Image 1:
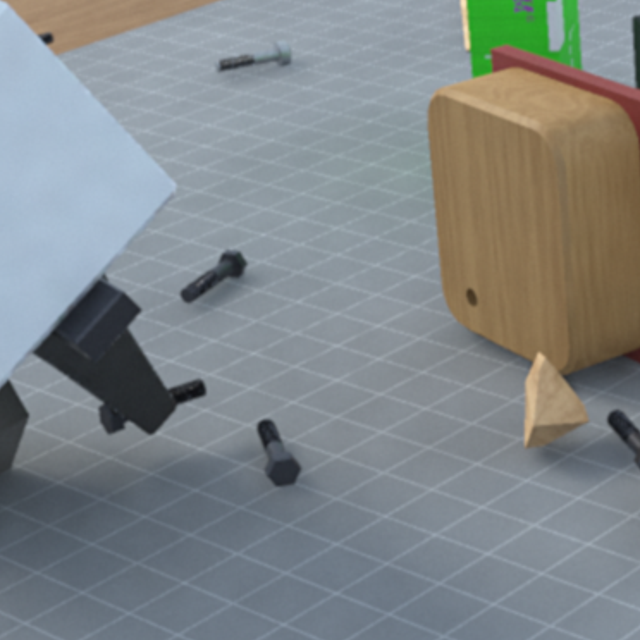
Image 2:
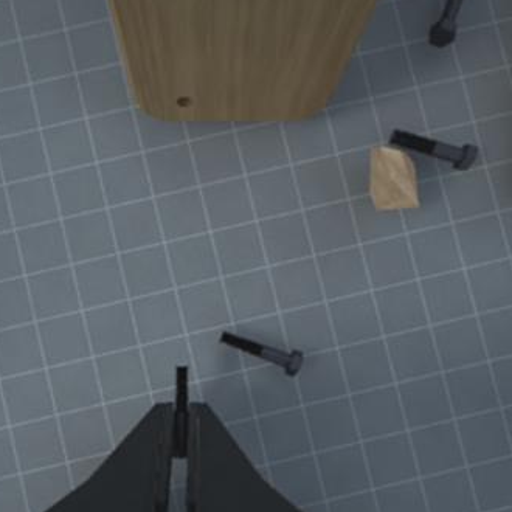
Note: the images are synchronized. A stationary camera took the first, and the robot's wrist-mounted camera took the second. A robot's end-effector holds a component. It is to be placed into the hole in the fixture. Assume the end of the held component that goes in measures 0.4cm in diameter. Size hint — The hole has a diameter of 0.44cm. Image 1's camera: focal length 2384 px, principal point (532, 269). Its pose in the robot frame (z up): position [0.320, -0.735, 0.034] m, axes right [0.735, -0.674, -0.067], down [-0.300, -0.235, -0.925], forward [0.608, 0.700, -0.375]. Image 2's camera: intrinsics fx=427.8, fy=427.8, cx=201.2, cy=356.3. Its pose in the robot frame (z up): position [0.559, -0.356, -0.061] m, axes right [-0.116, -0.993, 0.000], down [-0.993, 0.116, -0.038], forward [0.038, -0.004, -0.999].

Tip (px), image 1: (202, 387)
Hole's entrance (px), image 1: (471, 297)
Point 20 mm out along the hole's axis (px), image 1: (395, 323)
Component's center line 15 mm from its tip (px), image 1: (137, 408)
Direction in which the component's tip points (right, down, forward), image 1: [0.81, -0.27, 0.52]
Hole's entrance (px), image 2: (185, 102)
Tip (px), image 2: (181, 366)
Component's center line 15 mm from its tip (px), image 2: (181, 427)
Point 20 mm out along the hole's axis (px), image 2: (185, 179)
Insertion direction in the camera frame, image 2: [0.00, -1.00, 0.04]
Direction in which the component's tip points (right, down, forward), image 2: [0.00, -1.00, 0.04]
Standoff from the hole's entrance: 0.0671 m
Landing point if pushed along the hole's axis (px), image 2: (182, 102)
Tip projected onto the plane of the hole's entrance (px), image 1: (470, 297)
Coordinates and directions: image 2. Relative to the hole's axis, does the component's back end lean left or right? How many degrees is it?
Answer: 0°
